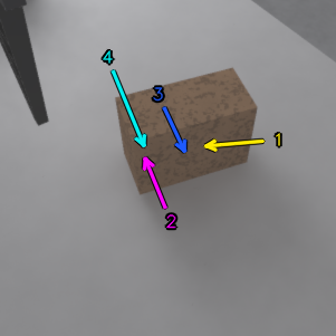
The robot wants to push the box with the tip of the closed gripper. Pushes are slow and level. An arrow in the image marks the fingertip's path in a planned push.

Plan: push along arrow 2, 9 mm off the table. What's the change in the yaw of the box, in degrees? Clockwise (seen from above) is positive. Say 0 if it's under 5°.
38

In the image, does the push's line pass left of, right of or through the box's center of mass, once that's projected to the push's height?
Left of it

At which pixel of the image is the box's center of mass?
[185, 132]

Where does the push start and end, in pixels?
From [165, 207] to [145, 158]
